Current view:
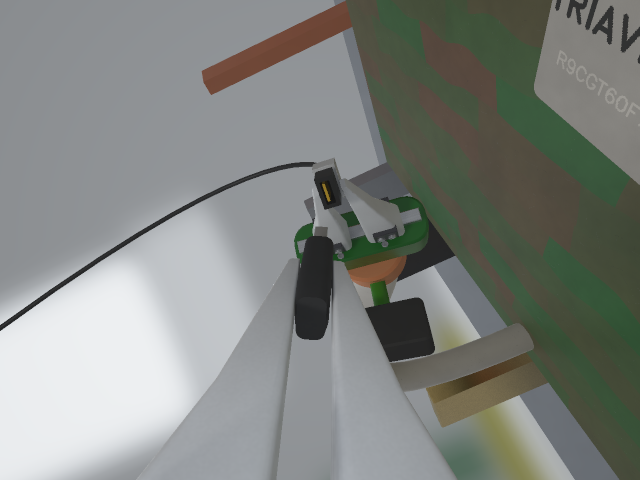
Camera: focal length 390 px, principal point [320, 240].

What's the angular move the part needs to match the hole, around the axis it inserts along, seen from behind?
22 degrees counterclockwise

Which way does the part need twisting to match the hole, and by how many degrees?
Counterclockwise, 22°

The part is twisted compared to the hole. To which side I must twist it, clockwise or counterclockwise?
Counterclockwise

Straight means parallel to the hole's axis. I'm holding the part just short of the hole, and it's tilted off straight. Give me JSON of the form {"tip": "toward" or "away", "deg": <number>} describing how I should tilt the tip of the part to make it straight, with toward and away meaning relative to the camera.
{"tip": "toward", "deg": 2}

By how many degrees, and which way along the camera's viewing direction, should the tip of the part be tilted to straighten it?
2° toward the camera

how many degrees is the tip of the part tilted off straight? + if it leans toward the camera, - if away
-2°

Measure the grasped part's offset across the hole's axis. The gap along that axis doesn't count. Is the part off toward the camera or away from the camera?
toward the camera

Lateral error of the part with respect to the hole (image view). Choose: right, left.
Left
